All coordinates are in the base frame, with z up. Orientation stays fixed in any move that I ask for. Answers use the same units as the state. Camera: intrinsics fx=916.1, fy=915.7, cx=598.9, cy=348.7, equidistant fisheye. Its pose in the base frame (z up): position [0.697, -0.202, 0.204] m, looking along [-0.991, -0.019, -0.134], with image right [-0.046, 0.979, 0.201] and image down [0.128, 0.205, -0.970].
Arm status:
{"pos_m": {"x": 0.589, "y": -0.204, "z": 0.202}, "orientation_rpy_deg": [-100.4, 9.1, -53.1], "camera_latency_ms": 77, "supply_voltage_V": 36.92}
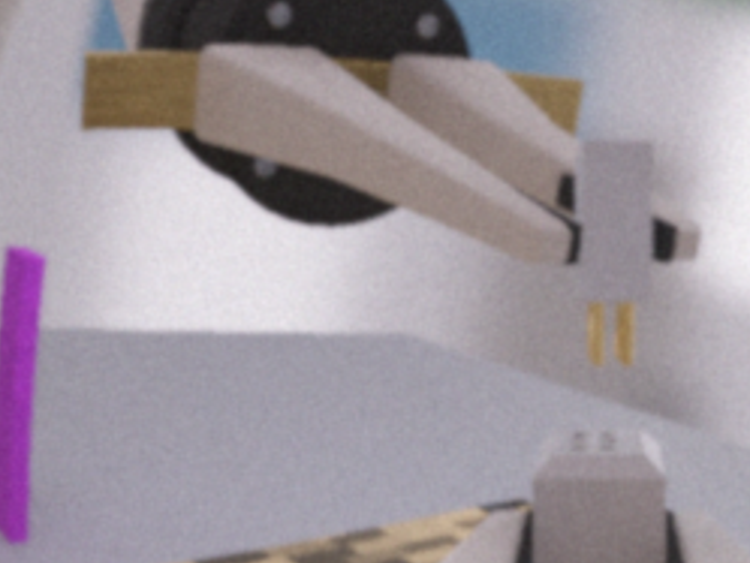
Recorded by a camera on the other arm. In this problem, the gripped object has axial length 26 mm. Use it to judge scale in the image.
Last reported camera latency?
77 ms
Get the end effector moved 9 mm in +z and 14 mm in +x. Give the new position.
{"x": 0.603, "y": -0.204, "z": 0.211}
